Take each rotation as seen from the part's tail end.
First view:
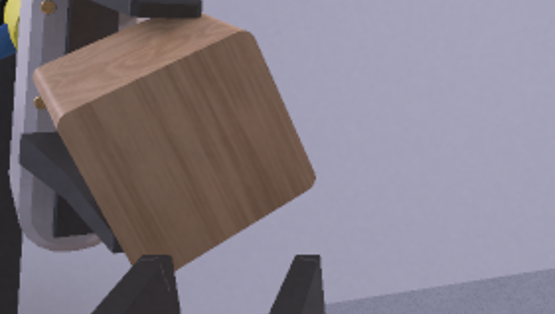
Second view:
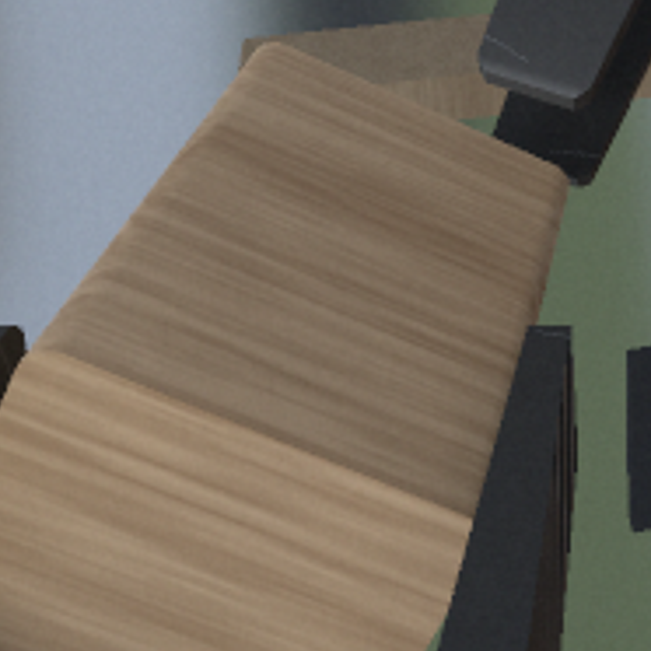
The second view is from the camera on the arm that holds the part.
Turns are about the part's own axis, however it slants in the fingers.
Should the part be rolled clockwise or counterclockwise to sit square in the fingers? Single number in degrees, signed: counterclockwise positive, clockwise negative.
+28
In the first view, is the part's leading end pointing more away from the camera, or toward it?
Toward
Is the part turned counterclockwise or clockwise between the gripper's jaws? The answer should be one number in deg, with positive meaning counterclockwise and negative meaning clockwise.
-28
